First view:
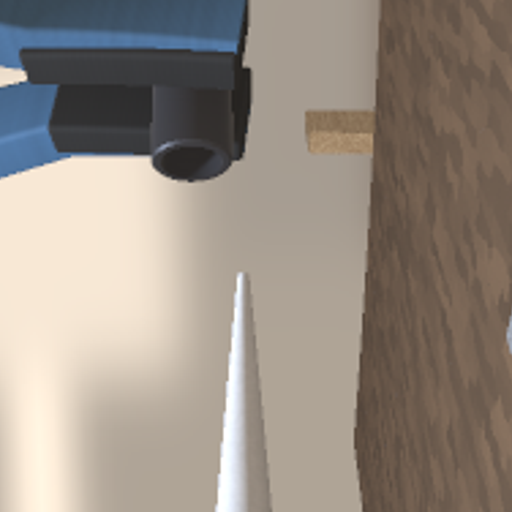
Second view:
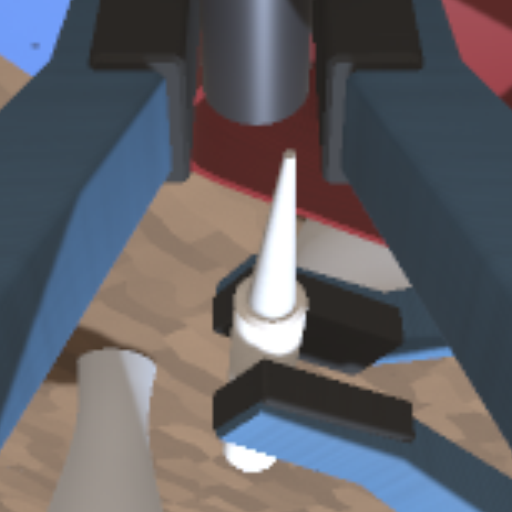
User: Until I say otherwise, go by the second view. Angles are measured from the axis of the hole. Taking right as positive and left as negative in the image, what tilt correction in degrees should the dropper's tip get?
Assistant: -3°
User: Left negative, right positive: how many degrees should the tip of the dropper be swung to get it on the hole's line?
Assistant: -3°
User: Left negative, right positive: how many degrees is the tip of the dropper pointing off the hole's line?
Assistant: 3°
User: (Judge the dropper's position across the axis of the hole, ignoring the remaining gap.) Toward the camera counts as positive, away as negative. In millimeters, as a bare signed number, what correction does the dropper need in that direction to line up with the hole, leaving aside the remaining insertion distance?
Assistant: 7.4
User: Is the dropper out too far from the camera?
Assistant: Yes
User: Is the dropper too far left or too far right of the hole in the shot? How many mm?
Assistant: Right, 4.2 mm
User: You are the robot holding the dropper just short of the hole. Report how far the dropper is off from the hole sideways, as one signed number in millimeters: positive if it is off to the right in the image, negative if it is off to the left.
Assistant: +4.2 mm
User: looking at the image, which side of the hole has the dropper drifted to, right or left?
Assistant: right
